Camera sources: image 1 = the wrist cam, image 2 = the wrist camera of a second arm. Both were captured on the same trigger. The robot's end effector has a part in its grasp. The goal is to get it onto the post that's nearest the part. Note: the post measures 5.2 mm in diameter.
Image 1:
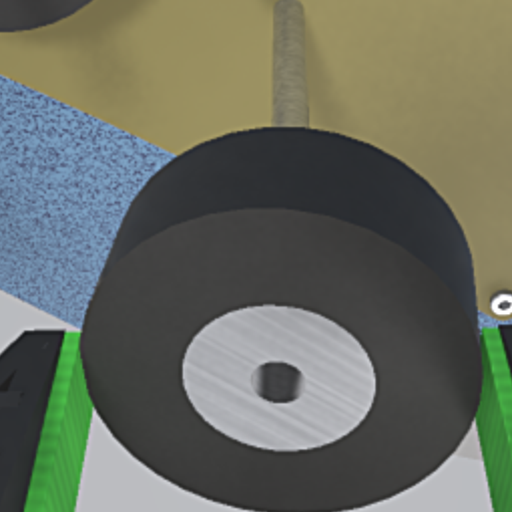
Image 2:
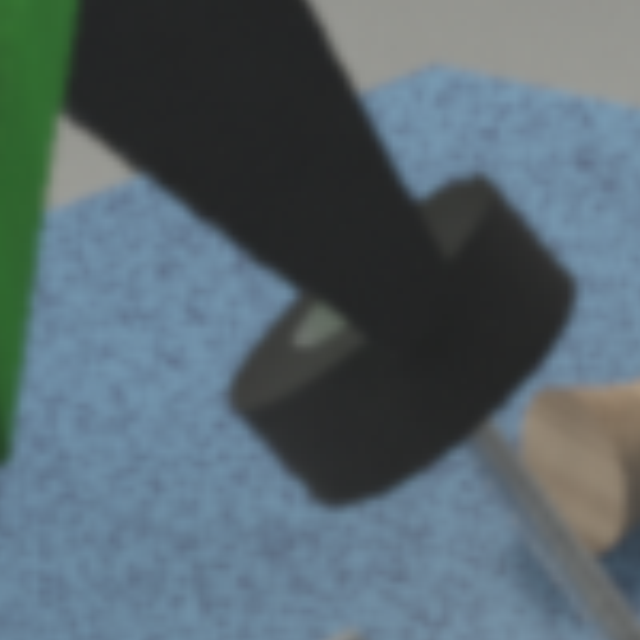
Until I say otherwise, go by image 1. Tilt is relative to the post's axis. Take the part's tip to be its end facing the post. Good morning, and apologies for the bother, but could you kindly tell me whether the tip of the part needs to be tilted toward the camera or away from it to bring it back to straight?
Toward

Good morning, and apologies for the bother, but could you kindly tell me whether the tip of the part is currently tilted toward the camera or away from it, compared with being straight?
Away

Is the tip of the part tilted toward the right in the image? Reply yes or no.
yes

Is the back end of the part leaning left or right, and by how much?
Left, 5°

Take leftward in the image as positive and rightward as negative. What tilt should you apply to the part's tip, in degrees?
5°
